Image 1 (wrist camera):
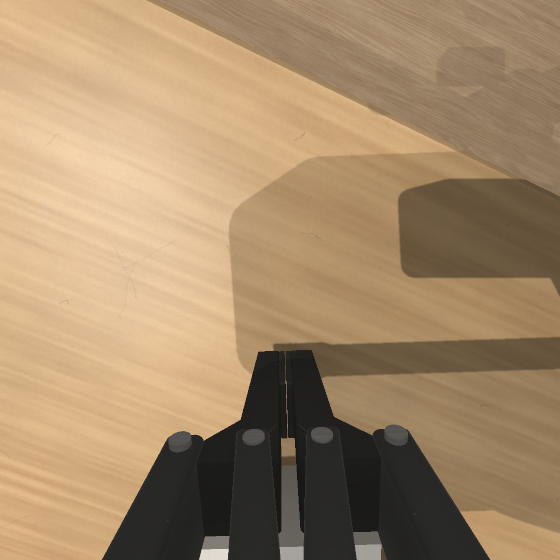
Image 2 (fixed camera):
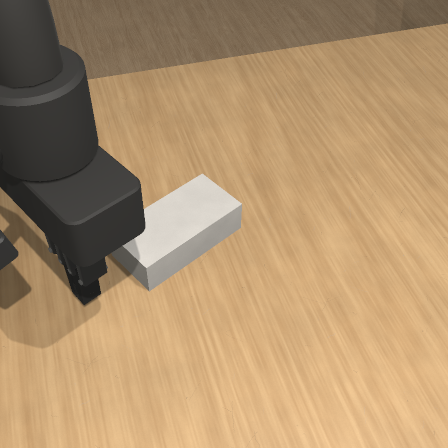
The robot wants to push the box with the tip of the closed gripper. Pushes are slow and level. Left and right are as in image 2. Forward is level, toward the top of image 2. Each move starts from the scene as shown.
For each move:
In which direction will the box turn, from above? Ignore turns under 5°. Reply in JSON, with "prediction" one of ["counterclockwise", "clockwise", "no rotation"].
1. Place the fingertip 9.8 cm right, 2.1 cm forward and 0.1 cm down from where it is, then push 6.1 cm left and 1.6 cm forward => {"prediction": "clockwise"}
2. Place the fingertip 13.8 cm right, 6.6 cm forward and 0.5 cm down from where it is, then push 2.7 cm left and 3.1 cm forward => {"prediction": "counterclockwise"}
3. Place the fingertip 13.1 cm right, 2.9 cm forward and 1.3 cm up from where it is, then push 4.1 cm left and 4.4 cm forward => {"prediction": "counterclockwise"}
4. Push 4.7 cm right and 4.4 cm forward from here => {"prediction": "no rotation"}
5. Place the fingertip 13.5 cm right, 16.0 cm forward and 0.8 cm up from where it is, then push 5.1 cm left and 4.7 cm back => {"prediction": "counterclockwise"}
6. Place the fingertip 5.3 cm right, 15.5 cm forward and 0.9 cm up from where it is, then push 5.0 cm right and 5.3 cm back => {"prediction": "clockwise"}
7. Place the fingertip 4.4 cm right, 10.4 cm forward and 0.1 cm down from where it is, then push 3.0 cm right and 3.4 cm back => {"prediction": "no rotation"}
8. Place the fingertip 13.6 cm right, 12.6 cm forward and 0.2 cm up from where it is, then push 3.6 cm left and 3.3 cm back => {"prediction": "no rotation"}
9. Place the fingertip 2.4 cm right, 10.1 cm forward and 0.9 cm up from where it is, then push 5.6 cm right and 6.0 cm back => {"prediction": "counterclockwise"}
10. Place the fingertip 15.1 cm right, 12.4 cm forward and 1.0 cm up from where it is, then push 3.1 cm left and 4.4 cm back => {"prediction": "clockwise"}
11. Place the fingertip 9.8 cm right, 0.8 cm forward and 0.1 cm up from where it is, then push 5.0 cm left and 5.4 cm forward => {"prediction": "clockwise"}
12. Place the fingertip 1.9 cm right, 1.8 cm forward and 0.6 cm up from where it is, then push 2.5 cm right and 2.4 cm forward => {"prediction": "no rotation"}
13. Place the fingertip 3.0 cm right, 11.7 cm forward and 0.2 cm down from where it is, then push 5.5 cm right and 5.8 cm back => {"prediction": "no rotation"}
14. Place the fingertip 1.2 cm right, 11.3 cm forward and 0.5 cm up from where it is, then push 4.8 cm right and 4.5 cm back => {"prediction": "counterclockwise"}
